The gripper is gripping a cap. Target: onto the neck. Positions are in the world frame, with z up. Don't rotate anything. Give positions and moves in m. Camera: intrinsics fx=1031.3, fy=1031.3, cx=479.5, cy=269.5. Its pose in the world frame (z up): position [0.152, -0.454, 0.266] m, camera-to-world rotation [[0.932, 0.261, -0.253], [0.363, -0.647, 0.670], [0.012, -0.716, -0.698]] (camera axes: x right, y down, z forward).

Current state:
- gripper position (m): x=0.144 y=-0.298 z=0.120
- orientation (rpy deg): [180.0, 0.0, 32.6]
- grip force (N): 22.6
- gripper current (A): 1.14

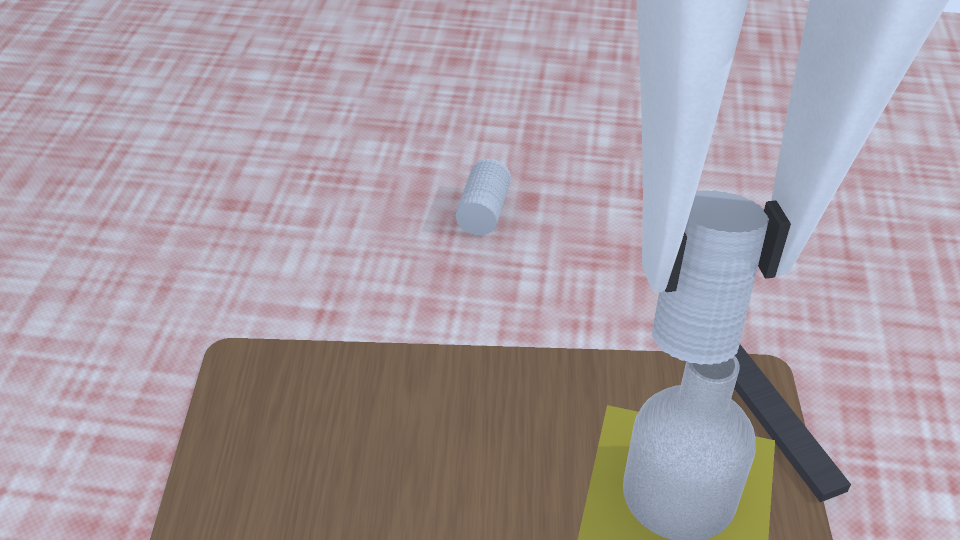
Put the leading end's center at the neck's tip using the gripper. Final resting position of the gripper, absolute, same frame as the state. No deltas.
x=0.149 y=-0.299 z=0.115

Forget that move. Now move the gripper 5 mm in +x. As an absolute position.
x=0.149 y=-0.298 z=0.120
